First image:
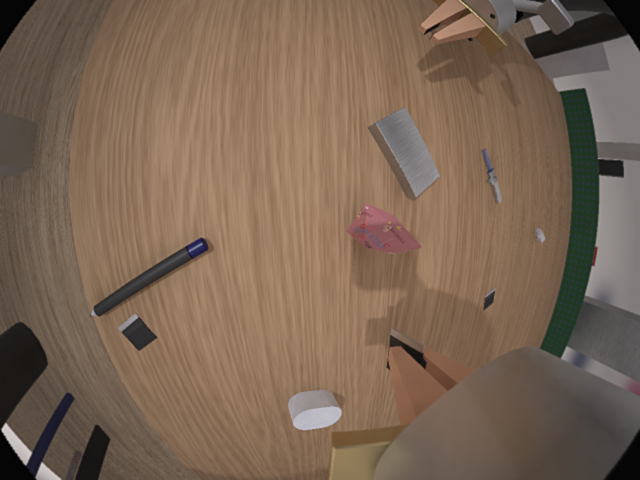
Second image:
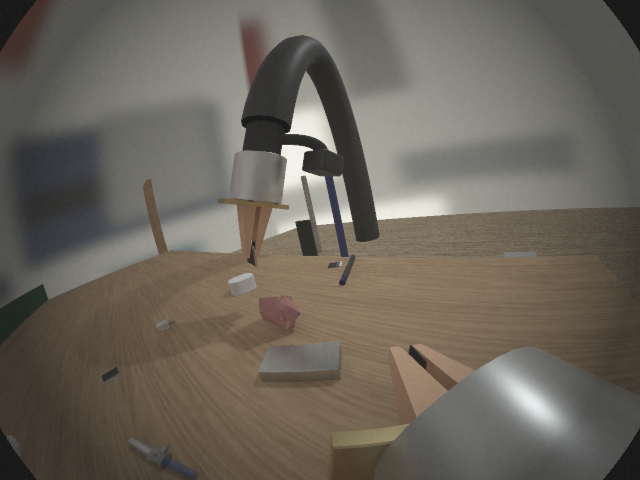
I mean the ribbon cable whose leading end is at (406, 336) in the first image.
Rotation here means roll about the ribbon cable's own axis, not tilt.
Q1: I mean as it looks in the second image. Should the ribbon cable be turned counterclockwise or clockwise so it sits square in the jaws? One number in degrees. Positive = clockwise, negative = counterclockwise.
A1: 17
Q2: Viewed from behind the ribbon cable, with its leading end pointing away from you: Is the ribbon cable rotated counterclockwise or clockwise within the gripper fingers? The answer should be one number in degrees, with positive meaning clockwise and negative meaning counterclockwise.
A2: 17
